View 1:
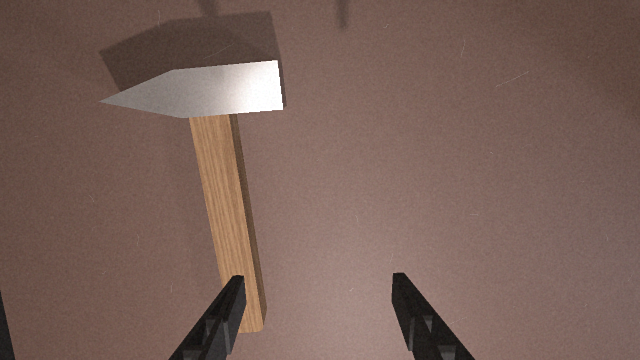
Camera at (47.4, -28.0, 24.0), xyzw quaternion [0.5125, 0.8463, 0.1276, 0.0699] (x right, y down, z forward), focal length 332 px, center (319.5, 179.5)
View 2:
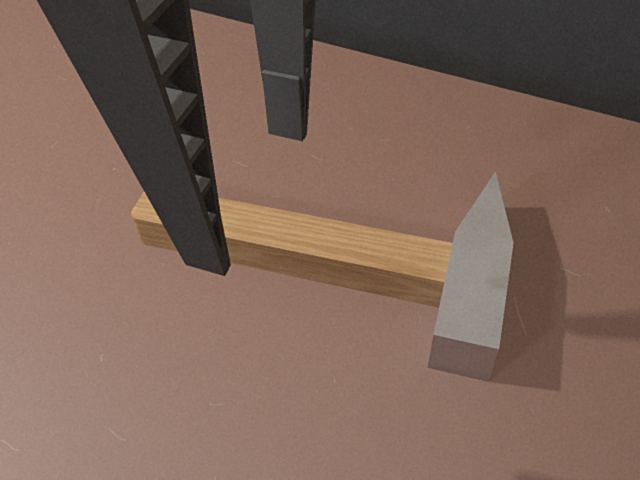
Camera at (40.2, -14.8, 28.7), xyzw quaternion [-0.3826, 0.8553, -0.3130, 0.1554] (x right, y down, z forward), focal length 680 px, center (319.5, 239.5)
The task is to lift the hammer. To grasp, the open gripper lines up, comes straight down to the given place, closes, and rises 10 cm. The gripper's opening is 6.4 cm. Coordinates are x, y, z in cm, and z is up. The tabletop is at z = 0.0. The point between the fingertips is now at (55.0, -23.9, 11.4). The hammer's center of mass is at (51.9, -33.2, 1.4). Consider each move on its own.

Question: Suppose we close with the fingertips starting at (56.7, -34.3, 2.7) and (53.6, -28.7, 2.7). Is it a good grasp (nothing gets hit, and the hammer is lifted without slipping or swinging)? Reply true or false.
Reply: false

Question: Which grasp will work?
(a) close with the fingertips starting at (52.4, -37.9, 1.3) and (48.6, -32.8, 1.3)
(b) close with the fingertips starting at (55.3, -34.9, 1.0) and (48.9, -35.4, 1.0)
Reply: (b)

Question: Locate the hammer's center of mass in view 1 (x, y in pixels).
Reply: (215, 105)

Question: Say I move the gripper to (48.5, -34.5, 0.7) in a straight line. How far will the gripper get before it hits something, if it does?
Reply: About 13.1 cm

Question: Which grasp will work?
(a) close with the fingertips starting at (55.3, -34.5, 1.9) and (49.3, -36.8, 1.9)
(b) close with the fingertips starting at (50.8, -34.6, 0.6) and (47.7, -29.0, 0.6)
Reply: (a)

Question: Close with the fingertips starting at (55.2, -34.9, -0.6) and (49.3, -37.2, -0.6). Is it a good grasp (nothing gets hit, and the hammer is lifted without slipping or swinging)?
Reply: No.

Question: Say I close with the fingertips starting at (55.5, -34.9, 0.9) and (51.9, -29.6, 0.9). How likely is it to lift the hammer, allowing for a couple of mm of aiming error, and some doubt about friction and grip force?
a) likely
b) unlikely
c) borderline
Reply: a
